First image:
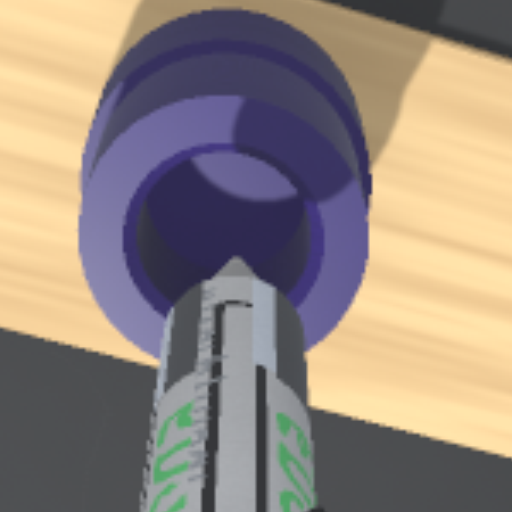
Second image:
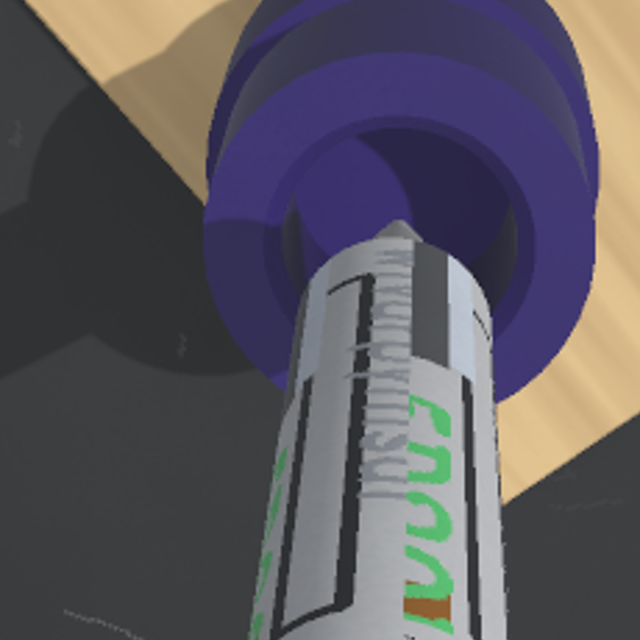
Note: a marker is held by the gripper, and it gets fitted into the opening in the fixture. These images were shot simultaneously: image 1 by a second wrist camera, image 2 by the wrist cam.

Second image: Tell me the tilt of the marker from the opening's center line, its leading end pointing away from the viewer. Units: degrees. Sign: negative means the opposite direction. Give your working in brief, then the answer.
Leading end at (398, 227)
50 mm back along its center line: (389, 435)
If it were straight, that would be at (387, 435)
The difference has a component of 0.1 px toward the viewer
At about 10.33 px/mm, that's 0.1 / 10.33 = 0.0 mm
Its tail end leans asin(0.0 / 50) = 0° that way
Final answer: 0
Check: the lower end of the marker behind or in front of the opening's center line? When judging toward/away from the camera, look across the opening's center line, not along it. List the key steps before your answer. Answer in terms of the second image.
The second image: leading end at (398, 227), opening at (399, 250)
The first image: leading end at (236, 263), opening at (223, 243)
Let g be the gap along the axis, d the offset away from the second image's camera, and s the offset to the right in the second image
s ≈ -0.3 mm
In the second image it looks -2.4 mm out along the axis: 0.36 g + 0.93 d = -2.4
In the first image it looks 2.7 mm out along the axis: 0.36 g - 0.76 d + 0.55 s = 2.7
Solving: g = 1.4 mm, d = -3.1 mm
Final answer: In front
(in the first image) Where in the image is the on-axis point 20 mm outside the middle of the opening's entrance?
(221, 297)
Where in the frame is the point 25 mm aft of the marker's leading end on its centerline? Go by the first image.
(234, 334)
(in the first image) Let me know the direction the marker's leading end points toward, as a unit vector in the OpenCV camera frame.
[-0.01, -0.57, 0.82]
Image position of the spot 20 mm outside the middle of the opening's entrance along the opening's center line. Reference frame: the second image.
(396, 324)
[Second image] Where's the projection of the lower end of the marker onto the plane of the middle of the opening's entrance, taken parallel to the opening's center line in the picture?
(398, 223)
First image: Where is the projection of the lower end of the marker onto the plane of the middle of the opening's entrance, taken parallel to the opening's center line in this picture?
(236, 259)
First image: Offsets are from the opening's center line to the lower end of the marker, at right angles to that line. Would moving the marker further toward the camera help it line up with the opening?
Yes
